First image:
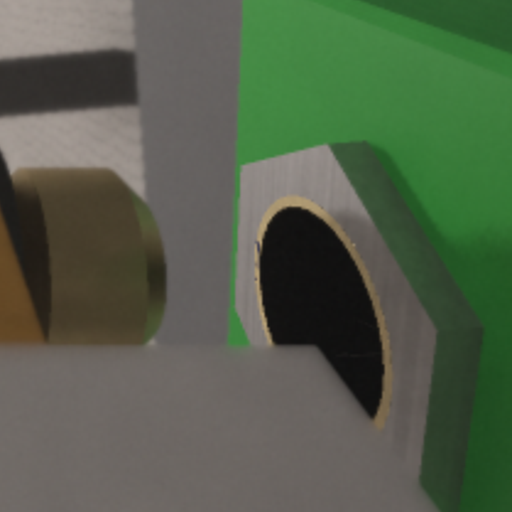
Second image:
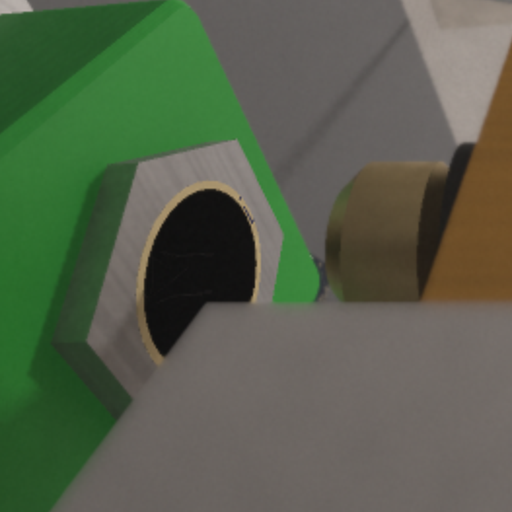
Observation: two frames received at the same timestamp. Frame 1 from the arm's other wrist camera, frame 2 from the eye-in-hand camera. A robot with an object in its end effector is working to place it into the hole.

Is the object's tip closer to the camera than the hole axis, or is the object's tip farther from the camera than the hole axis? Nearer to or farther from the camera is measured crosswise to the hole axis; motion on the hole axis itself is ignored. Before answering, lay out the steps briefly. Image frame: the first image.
The first image: leading end at [138, 265], hole at [314, 315]
The second image: leading end at [347, 239], hole at [206, 276]
Let g be the gap along the axis, d the offset away from the first image's camera, and s the offset downward in the first image
s ≈ -5.7 mm
In the first image it looks 13.7 mm out along the axis: 0.9 g + 0.44 d + 0.02 s = 13.7
In the second image it looks -3.1 mm across the axis (down is positive): -0.99 d - 0.16 s = -3.1
Solving: g = 13.4 mm, d = 4.1 mm
So: Farther
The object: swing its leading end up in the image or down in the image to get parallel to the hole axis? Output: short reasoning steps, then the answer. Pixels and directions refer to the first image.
Leading end at [138, 265]
10 mm back along its center line: [35, 265]
If it were straight, that would be at [35, 274]
The difference has a component of 8.3 px up in the image
At about 10.72 px/mm, that's 8.3 / 10.72 = 0.8 mm
Its back end leans asin(0.8 / 10) = 5° that way, so its leading end points down in the image
So: Up
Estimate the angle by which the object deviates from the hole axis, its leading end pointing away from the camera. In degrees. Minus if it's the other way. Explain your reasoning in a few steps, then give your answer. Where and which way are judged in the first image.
Leading end at [138, 265]
10 mm back along its center line: [35, 265]
If it were straight, that would be at [35, 274]
The difference has a component of 1.2 px closer to the camera
At about 2.05 px/mm, that's 1.2 / 2.05 = 0.6 mm
Its back end leans asin(0.6 / 10) = 3° that way, so its leading end points farther from the camera
So: 3
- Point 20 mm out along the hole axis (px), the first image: [90, 334]
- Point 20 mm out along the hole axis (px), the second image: [380, 263]
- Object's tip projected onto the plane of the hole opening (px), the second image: [241, 247]
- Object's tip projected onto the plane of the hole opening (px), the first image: [277, 254]
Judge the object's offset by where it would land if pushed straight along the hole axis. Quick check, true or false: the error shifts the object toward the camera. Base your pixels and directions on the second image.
False
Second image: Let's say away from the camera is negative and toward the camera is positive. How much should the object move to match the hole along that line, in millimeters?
+6.4 mm
